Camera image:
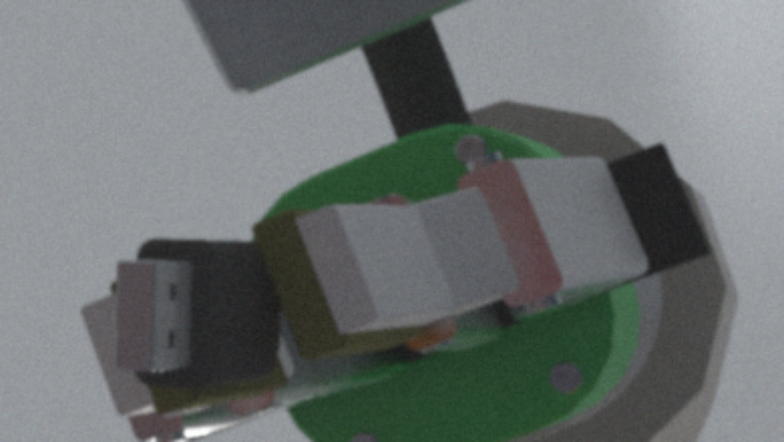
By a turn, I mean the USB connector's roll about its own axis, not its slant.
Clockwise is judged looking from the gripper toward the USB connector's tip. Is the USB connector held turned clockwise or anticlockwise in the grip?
Anticlockwise
